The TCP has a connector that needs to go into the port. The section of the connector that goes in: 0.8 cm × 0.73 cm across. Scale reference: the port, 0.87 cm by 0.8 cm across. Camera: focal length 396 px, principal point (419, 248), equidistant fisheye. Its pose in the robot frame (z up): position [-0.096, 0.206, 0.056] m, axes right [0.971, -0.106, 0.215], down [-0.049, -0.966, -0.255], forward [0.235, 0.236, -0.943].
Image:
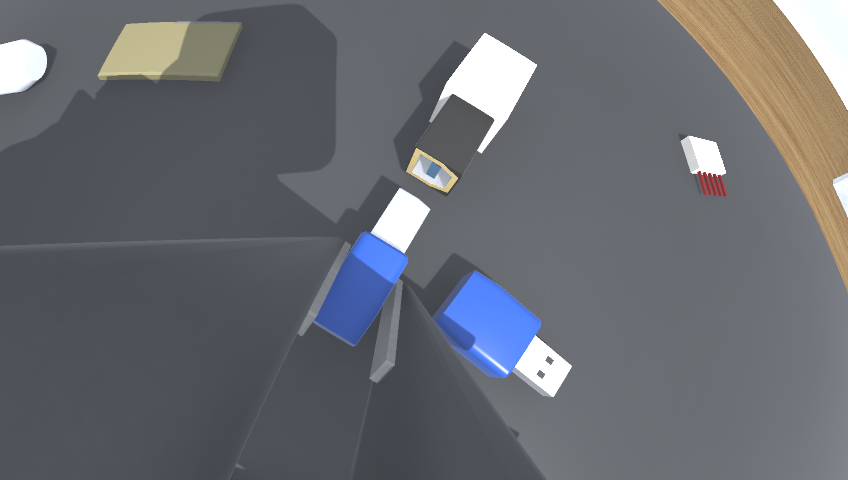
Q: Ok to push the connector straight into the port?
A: Yes. It's lined up and straight, so guide it straight in.

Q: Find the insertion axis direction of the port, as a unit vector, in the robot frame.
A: [0.58, 0.81, 0.00]

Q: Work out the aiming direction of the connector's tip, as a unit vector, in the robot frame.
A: [0.58, 0.82, 0.00]

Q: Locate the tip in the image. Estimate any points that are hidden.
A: (412, 204)

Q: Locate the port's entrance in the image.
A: (431, 172)

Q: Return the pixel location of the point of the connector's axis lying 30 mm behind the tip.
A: (333, 333)

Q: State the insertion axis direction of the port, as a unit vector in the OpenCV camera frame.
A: [0.48, -0.82, 0.33]

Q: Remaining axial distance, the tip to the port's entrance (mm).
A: 9 mm

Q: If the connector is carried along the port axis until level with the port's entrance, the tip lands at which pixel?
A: (431, 172)
